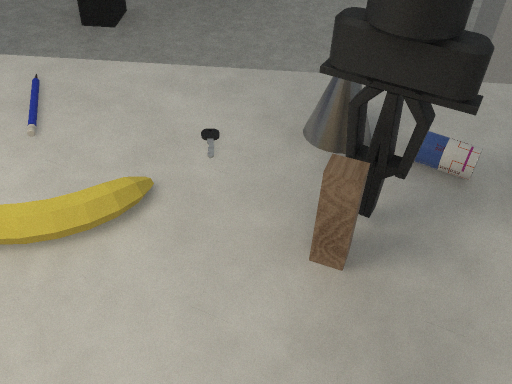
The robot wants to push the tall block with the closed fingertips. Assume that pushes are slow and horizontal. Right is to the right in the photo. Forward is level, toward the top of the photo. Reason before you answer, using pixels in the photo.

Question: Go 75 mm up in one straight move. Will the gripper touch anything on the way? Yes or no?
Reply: Path of the gripper's tip: (366, 210) to (385, 135)
Height above the table: 11 mm to 87 mm
Nothing is in the way.
Answer: No
